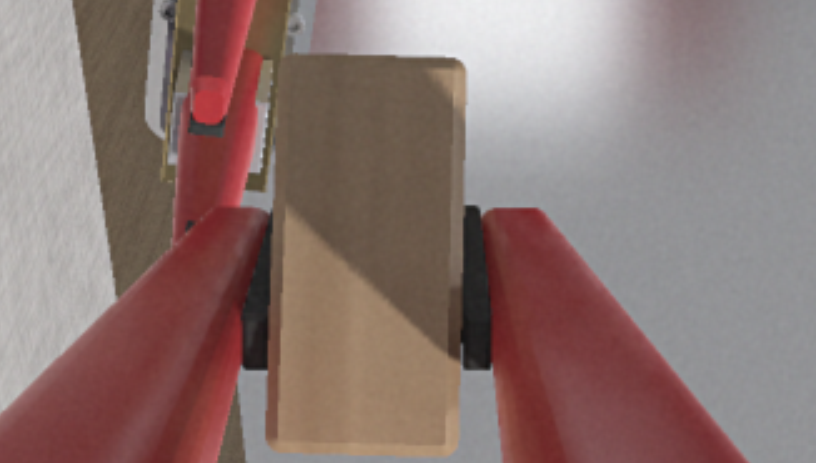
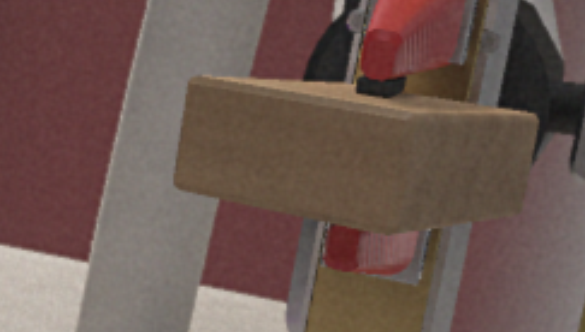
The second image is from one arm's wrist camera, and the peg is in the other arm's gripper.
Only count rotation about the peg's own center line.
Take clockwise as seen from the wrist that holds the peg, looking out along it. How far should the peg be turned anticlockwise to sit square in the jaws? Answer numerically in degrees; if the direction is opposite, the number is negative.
+1.4
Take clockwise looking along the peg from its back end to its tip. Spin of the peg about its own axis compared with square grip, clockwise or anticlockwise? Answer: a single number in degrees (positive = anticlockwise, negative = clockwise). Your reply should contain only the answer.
-1.4
